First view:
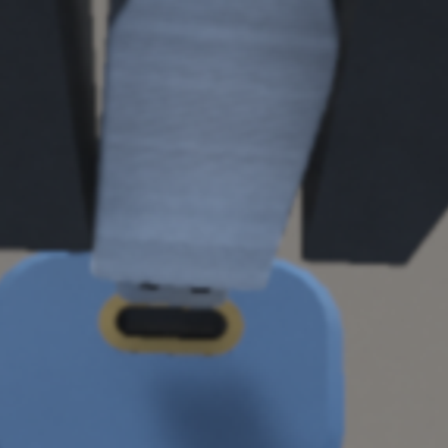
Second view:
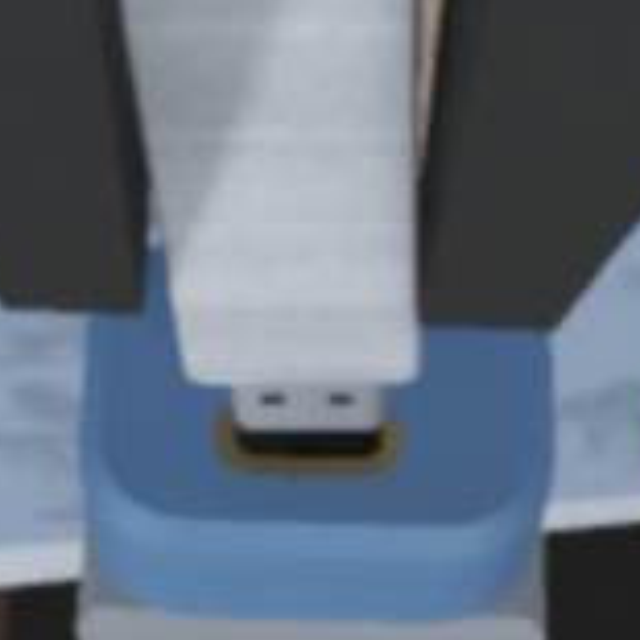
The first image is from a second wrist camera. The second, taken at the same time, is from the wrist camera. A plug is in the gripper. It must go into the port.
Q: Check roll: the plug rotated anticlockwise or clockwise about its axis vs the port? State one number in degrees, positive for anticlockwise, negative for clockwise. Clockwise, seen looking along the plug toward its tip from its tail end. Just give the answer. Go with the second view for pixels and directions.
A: 0

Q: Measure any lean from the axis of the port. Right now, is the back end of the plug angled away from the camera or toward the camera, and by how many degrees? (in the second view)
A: Away from the camera, 4 degrees

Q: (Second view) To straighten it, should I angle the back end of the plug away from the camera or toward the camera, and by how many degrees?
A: Toward the camera, 4 degrees

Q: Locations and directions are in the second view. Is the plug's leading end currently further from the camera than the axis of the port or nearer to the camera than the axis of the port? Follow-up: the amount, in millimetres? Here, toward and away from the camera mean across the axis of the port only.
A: 0.6 mm nearer

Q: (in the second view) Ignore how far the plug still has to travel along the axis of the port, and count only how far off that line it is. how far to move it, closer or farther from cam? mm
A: farther, 0.6 mm

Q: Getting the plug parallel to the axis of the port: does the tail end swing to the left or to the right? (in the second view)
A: Right

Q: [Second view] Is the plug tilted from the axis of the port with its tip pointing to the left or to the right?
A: Right
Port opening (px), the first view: [171, 323]
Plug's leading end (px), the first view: [172, 291]
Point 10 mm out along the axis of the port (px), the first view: [173, 256]
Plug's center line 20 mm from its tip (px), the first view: [198, 155]
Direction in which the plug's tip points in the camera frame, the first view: [-0.13, 0.32, 0.94]
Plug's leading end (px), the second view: [310, 413]
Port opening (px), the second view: [308, 436]
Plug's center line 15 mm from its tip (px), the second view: [295, 244]
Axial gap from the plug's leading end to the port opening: 3.9 mm
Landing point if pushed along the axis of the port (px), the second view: [309, 446]
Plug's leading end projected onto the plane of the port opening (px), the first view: [171, 315]

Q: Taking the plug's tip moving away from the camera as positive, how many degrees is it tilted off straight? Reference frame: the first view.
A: 4°

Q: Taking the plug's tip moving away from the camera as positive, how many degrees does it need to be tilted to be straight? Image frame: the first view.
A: -4°
